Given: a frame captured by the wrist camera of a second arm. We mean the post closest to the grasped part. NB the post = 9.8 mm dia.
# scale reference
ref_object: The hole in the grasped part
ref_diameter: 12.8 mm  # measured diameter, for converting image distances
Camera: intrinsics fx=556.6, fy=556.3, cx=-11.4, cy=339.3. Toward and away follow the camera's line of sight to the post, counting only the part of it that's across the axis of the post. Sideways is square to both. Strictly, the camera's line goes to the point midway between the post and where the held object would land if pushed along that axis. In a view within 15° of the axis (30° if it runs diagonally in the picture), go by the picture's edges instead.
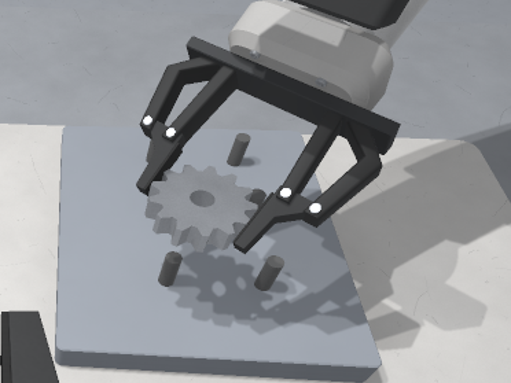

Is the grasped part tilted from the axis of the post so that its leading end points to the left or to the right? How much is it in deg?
0°
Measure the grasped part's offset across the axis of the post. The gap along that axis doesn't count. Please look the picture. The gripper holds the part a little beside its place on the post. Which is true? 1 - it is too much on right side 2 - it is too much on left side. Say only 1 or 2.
1
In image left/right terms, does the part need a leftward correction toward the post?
Yes
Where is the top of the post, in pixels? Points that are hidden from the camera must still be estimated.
[173, 257]
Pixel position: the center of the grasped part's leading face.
[196, 214]
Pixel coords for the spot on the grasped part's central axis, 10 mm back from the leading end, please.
[201, 200]
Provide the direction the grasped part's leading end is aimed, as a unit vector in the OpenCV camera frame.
[0.04, 0.56, 0.83]
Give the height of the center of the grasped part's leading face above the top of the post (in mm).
35.2
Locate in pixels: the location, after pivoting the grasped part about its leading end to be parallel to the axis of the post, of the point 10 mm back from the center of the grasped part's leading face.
[201, 200]
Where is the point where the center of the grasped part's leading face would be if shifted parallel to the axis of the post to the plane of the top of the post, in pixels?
[180, 259]
